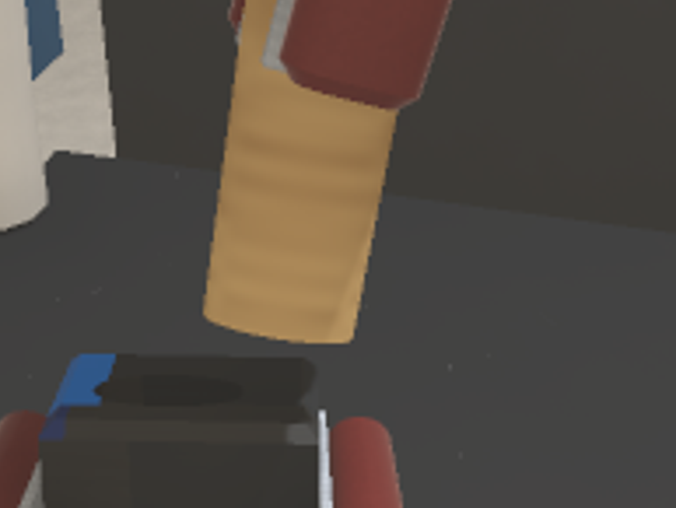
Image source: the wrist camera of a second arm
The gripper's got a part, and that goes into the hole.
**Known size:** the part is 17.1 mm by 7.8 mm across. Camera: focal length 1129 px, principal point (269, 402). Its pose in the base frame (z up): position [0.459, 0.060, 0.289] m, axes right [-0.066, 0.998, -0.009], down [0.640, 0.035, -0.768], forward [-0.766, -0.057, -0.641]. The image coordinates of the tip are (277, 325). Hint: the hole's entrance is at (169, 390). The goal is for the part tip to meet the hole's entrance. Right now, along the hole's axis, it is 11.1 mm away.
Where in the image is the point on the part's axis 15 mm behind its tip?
(299, 197)

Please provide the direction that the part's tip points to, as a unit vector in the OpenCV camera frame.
[-0.15, 0.89, 0.44]

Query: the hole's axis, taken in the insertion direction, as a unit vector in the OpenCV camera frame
[-0.01, 0.90, 0.43]

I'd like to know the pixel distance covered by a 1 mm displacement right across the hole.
8.2

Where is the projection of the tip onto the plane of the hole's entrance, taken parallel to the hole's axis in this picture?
(276, 413)

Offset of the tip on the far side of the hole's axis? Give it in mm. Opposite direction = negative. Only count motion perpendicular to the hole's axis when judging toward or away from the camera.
-6.6

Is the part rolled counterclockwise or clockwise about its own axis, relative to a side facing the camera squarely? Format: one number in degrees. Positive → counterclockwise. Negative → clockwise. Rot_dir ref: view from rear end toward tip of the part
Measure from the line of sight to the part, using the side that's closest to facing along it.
0

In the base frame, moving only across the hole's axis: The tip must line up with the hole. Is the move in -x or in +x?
-x

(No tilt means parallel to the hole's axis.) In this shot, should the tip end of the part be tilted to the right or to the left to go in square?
It should be tilted to the right.

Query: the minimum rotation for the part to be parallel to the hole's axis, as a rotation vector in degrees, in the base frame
[8, 0, 2]

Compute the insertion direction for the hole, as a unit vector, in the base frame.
[0.25, -0.01, -0.97]

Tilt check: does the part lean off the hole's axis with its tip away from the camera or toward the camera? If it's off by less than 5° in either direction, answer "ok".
ok

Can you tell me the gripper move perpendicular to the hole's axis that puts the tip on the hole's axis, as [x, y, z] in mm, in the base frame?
[-5.1, -13.4, -1.2]

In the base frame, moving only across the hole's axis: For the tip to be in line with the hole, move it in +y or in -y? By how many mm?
13.4 mm -y
